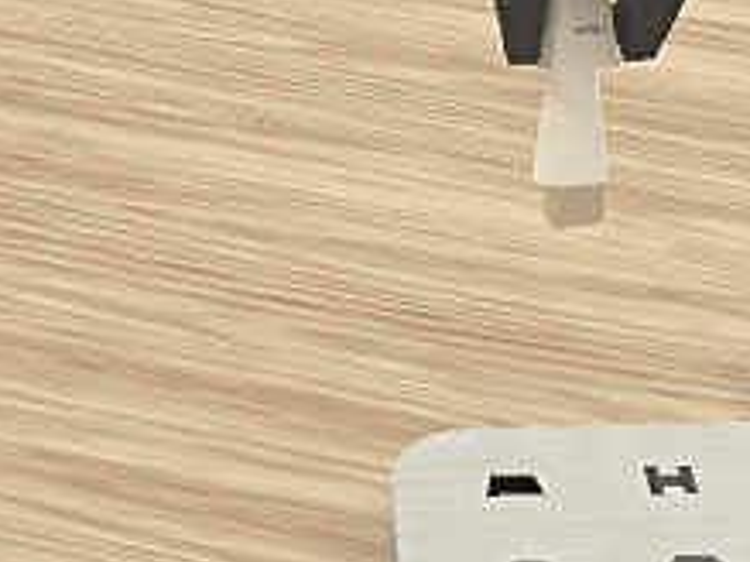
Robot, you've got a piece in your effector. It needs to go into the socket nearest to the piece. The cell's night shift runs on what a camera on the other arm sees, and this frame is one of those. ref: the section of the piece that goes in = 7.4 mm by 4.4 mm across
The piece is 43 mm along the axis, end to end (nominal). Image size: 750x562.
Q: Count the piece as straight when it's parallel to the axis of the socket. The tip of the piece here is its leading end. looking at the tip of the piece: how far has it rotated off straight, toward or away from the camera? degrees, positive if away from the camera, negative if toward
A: -15.5°

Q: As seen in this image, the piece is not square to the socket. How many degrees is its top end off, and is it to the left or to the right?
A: 3.8 degrees, to the left

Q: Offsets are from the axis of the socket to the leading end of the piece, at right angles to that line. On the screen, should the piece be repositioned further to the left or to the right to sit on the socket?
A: It should be repositioned further to the left.

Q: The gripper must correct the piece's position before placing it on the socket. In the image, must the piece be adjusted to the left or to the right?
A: To the left

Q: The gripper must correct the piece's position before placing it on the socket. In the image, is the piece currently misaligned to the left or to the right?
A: To the right

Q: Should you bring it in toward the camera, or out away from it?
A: Out away from it

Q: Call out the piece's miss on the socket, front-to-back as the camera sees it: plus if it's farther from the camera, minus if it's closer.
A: -2 mm

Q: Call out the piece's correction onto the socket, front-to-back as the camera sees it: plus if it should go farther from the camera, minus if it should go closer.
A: +2 mm
